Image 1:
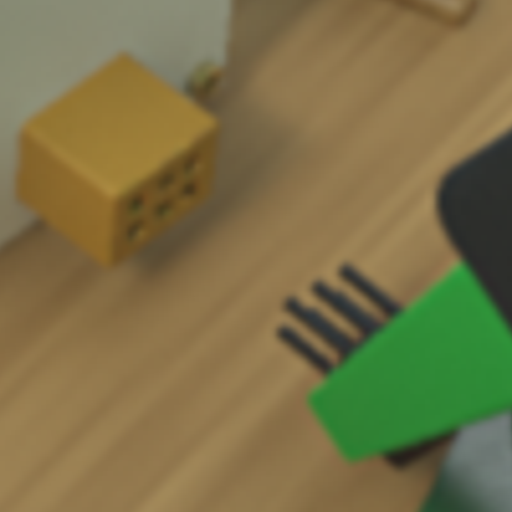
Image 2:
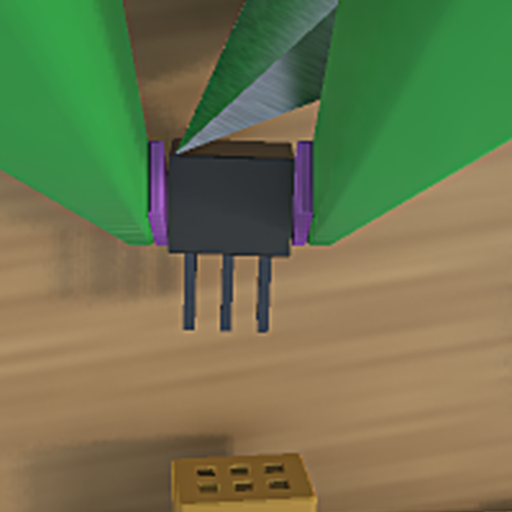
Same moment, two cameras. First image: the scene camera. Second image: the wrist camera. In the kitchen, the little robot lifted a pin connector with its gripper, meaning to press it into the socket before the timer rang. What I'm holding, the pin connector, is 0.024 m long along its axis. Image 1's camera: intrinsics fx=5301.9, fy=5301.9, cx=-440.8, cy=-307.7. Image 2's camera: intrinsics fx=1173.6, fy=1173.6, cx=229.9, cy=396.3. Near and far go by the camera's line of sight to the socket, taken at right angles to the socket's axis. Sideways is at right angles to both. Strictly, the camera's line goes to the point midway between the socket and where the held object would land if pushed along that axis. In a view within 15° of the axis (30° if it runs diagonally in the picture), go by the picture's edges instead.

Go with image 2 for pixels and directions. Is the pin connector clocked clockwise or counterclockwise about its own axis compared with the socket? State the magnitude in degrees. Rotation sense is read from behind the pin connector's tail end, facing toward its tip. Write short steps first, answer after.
Across its tip, its midline runs from [183, 321] to [267, 324]
Matched to the socket, that would run from [184, 323] to [266, 323]
So it's rolled about 6° clockwise
Answer: Clockwise, 6 degrees
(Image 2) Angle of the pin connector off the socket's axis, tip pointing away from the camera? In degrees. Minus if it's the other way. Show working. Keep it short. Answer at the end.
Tip at [225, 323]
20 mm back along its center line: [231, 181]
If it were straight, that would be at [225, 181]
The difference has a component of 0.5 px away from the camera
At about 1.77 px/mm, that's 0.5 / 1.77 = 0.3 mm
Its tail end leans asin(0.3 / 20) = 1° that way, so its tip points towards the camera
Answer: -1
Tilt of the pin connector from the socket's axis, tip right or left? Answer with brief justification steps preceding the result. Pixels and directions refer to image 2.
Tip at [225, 323]
20 mm back along its center line: [231, 181]
If it were straight, that would be at [225, 181]
The difference has a component of 5.6 px right
At about 7.5 px/mm, that's 5.6 / 7.5 = 0.7 mm
Its tail end leans asin(0.7 / 20) = 2° that way, so its tip points left
Answer: Left
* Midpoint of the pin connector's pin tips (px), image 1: [311, 298]
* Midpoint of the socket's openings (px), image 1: [165, 197]
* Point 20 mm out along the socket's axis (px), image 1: [279, 283]
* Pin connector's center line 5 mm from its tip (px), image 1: [339, 322]
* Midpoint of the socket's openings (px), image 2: [242, 477]
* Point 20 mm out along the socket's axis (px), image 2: [242, 351]
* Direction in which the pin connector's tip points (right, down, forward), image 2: [-0.04, 0.92, 0.39]
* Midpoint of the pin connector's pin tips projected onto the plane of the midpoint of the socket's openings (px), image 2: [225, 473]
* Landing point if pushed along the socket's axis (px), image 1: [176, 196]
